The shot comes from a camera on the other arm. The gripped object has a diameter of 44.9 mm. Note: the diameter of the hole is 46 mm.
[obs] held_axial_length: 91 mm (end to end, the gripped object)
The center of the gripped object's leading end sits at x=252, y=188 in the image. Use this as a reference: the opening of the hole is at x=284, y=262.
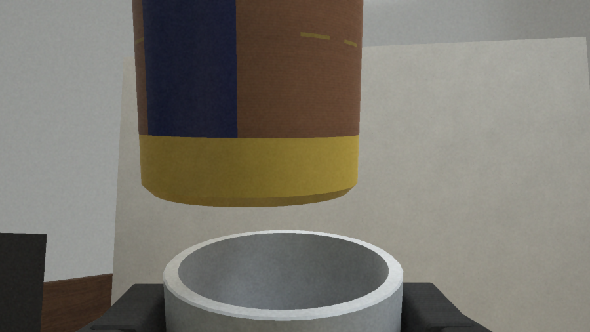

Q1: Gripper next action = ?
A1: Move the gripped object 6.9 mm to the right. Then push it straight in.
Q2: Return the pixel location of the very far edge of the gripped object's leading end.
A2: x=254, y=176
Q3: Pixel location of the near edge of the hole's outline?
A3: x=289, y=309
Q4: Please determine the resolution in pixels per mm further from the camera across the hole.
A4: 1.6
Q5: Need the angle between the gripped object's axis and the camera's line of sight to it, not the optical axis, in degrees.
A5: 81°
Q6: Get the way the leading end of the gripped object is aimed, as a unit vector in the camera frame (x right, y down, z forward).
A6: [-0.01, 0.99, 0.16]
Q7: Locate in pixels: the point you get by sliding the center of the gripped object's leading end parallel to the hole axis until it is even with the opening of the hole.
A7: x=253, y=263
